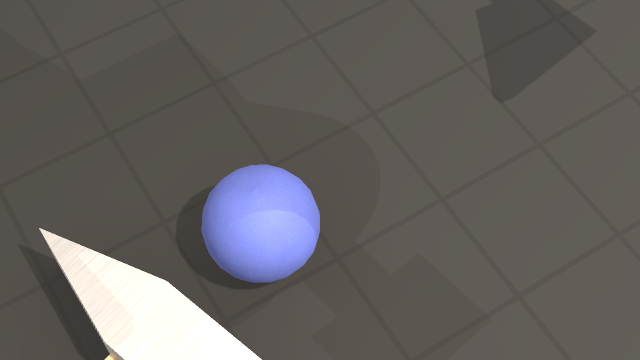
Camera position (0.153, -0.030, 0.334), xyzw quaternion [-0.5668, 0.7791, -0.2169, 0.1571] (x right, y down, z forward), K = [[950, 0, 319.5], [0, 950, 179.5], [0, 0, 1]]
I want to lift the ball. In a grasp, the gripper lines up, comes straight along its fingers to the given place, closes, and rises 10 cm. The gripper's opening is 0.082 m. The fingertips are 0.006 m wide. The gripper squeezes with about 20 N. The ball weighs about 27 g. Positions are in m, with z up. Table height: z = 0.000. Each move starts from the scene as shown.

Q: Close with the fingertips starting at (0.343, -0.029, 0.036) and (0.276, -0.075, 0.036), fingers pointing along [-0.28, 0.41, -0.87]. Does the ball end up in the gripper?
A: No

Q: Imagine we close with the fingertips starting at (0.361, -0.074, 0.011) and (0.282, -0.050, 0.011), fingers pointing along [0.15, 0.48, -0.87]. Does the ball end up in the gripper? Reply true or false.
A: true
